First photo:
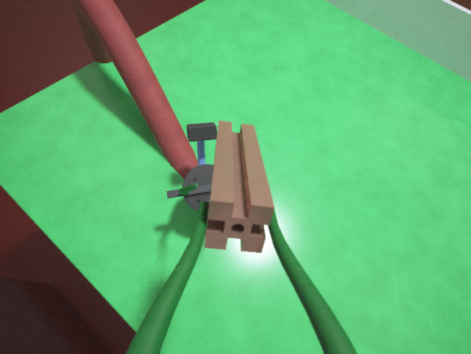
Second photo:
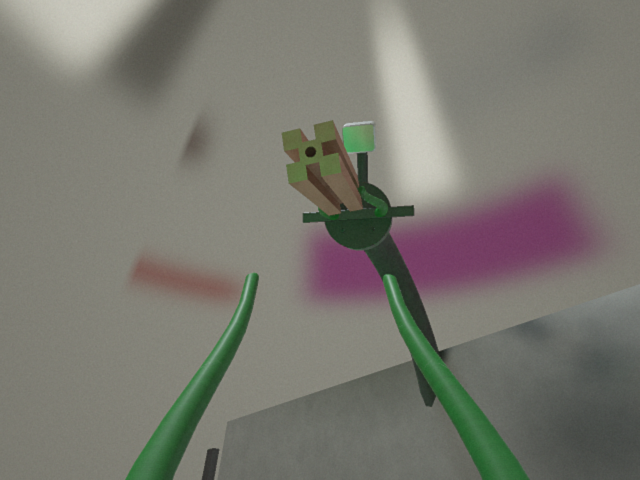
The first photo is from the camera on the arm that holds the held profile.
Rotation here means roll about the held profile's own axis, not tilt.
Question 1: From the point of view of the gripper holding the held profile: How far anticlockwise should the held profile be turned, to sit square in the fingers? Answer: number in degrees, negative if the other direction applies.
7
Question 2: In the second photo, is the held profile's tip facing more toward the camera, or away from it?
toward
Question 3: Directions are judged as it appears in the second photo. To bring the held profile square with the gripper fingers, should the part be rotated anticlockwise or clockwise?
clockwise
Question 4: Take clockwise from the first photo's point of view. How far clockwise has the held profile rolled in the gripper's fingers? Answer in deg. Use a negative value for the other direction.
7
